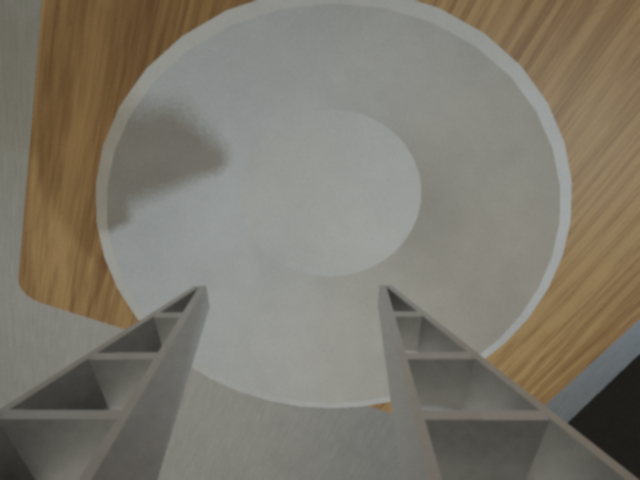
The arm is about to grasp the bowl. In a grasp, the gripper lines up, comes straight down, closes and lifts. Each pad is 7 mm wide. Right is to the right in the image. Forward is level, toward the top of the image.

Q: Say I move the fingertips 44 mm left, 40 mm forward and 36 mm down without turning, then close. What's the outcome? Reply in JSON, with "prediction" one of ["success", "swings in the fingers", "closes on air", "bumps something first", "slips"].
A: {"prediction": "swings in the fingers"}
